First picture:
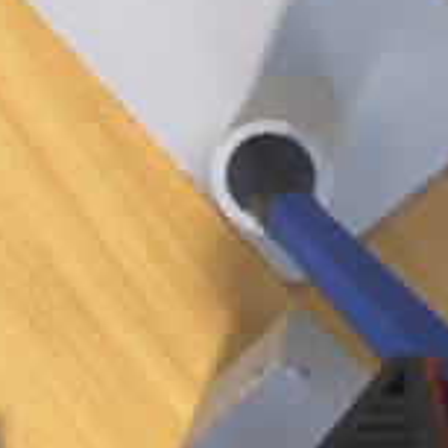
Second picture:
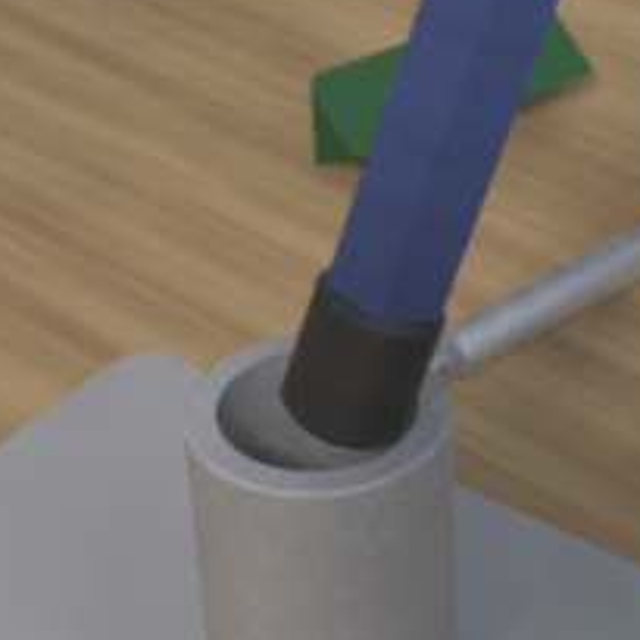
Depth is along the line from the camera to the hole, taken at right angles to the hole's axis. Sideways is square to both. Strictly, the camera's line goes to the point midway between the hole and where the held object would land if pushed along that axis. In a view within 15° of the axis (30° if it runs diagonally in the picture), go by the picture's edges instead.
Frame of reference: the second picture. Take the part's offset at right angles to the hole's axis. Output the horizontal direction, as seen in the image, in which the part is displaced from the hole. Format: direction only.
right
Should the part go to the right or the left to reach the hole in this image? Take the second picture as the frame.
The left
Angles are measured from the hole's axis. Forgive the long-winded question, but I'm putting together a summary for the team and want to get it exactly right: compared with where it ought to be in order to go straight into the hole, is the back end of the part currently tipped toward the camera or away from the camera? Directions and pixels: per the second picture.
Away
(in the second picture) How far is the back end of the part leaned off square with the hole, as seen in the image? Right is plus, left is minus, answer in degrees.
20°
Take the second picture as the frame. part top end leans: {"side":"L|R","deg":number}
{"side":"R","deg":20}
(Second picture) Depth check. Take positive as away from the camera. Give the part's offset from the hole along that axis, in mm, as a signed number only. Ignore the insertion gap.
-4
